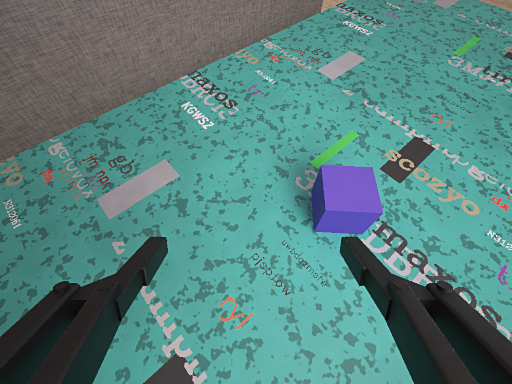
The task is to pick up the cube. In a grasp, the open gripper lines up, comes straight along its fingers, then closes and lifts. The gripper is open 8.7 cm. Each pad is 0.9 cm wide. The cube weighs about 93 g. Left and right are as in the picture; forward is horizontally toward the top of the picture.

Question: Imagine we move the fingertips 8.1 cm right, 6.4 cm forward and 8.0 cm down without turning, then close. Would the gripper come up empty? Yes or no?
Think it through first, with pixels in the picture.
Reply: Open fingertips: (295, 206) and (390, 206)
Their height above the table: 2.8 cm
Way in: clear.
The fingers overlap it by 2.4 cm from their tips.
Width at the pads: 4.7 cm
Once gripped, the pads press on it head-on.
Weight: about 93 g
Center of mass: (342, 200)
The pads can hold that.
Answer: No
